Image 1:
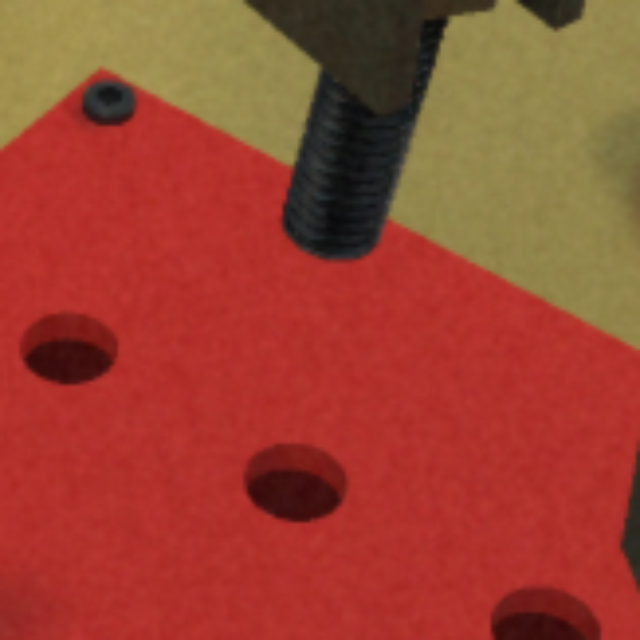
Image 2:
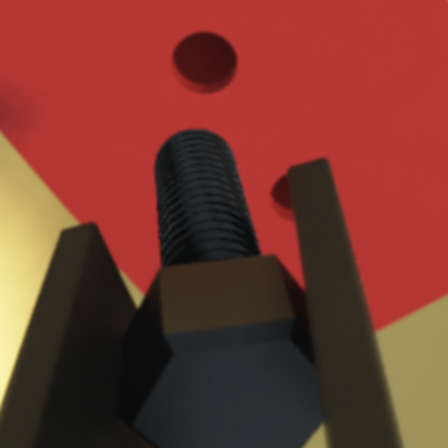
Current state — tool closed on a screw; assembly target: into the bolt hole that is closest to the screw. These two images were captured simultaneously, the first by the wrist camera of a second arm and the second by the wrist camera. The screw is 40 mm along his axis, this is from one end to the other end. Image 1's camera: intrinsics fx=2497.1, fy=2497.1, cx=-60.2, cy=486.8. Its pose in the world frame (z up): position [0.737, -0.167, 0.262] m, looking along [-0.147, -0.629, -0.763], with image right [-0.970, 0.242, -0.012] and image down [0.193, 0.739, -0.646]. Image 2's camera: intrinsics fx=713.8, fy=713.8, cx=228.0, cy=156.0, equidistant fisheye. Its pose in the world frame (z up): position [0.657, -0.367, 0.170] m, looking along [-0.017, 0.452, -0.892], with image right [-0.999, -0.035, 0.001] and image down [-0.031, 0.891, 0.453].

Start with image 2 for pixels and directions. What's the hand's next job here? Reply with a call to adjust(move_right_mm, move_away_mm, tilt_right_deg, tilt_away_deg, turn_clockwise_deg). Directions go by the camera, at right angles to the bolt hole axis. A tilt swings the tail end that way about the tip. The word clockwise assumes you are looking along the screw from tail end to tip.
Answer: adjust(0.2, 0.4, -7, 1, 0)
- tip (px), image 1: [329, 229]
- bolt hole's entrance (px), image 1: [295, 481]
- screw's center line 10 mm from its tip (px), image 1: [352, 150]
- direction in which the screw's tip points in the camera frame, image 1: [-0.10, 0.67, 0.74]
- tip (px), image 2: [194, 163]
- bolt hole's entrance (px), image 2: [204, 63]
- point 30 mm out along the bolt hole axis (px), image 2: [197, 140]
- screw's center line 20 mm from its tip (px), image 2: [210, 258]
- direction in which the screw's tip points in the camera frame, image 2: [-0.12, -0.45, 0.89]
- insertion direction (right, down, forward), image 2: [0.00, -0.45, 0.89]
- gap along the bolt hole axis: 37.2 mm
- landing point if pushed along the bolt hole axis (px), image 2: [203, 61]
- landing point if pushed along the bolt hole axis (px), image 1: [293, 479]
